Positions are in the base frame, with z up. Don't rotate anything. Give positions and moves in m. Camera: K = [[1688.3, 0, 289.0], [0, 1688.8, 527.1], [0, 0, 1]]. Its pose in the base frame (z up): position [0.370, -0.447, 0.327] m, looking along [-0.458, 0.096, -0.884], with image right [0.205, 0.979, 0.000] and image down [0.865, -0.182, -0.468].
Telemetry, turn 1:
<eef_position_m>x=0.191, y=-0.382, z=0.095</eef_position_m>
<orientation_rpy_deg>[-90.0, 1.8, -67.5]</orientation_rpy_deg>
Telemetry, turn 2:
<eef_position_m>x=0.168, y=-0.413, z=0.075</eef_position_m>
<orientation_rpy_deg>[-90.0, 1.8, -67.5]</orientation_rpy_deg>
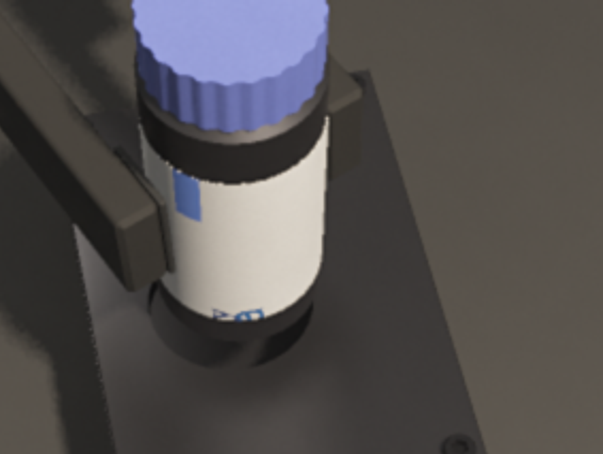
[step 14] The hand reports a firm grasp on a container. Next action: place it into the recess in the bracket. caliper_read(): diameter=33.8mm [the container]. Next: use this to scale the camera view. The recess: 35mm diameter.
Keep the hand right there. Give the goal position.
x=0.168, y=-0.413, z=0.075
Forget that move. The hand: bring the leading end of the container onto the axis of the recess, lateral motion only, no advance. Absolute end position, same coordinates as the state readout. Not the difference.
x=0.168, y=-0.415, z=0.075
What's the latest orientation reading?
[-90.0, 1.8, -67.5]
